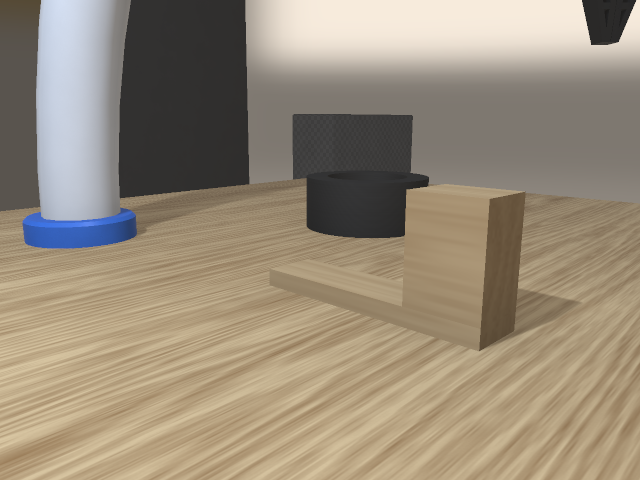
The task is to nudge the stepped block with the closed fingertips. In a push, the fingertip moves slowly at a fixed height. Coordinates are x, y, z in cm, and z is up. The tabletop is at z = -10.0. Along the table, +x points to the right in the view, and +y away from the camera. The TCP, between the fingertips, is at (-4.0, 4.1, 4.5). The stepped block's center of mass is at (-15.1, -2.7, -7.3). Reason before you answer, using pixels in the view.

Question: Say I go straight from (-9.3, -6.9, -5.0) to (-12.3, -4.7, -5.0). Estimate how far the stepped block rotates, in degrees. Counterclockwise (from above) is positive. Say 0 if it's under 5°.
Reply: Center of mass: (427, 269)
Path: (583, 243) to (496, 232)
The line of the push goes through the center of mass.
That leaves almost no lever to turn it.
Answer: 0
